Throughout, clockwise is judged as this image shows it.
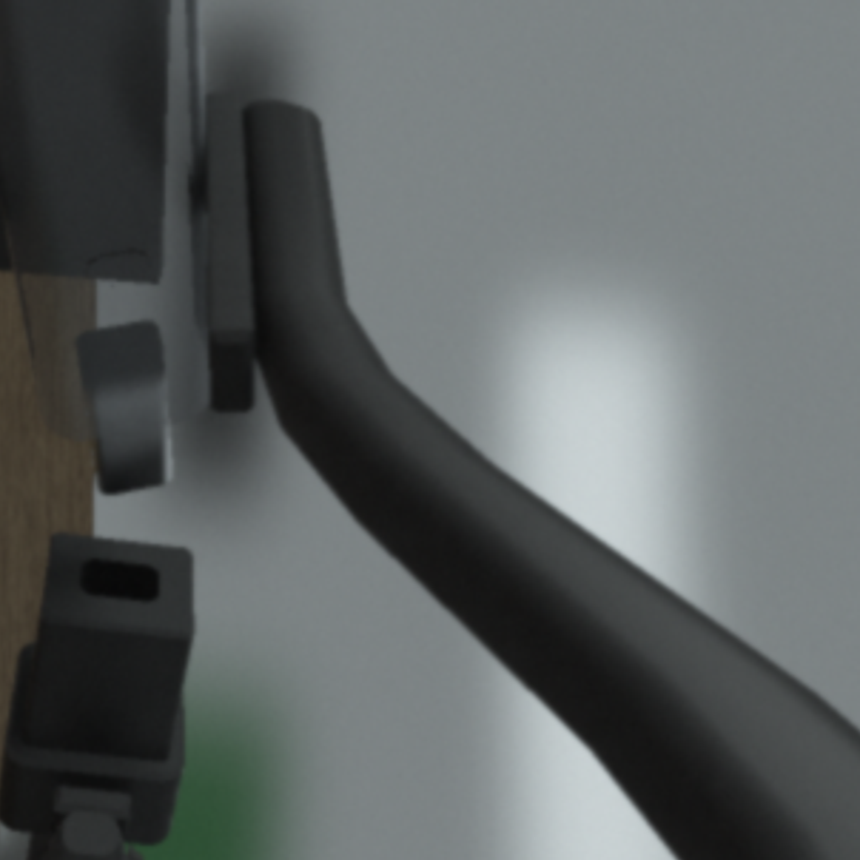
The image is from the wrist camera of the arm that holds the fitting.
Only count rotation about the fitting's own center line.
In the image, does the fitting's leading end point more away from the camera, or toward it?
Away

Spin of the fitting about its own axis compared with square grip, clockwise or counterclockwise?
Counterclockwise
